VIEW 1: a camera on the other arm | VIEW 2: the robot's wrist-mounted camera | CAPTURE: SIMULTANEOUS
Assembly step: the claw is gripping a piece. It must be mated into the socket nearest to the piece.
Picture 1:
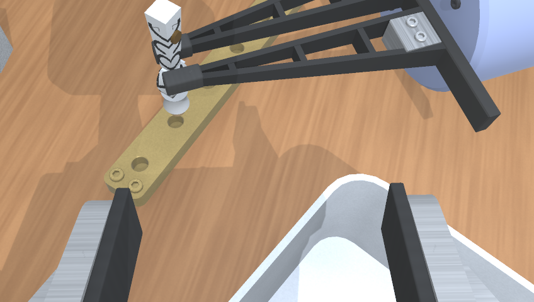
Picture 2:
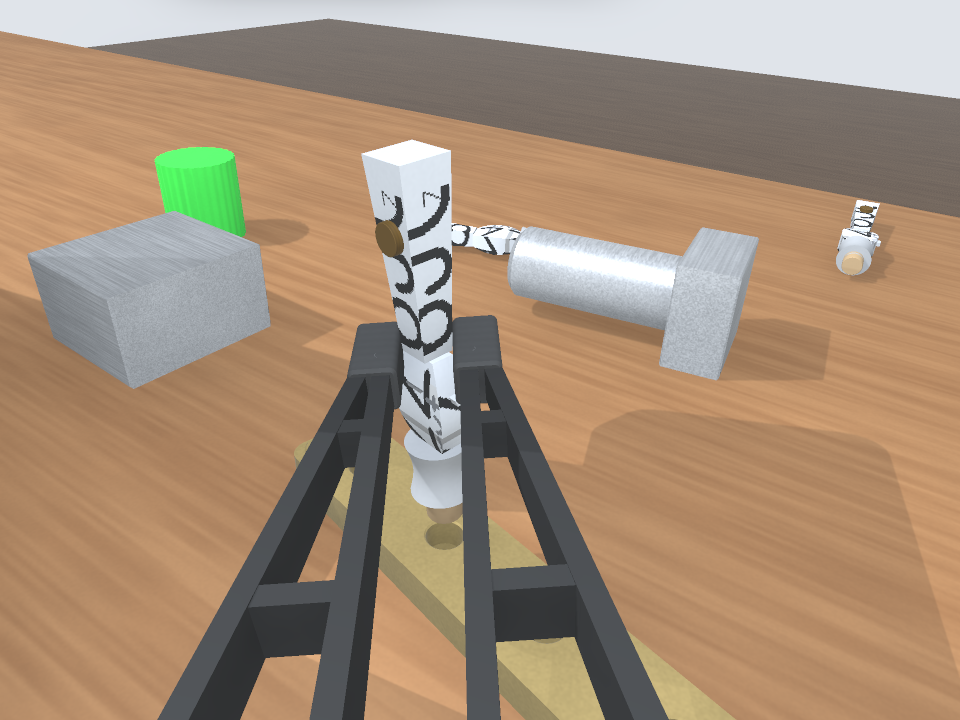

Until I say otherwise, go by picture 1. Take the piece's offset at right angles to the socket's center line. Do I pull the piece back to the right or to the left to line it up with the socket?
left
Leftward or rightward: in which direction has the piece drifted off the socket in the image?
Rightward
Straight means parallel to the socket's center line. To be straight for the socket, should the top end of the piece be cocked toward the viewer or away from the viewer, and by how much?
Away from the viewer, 5°
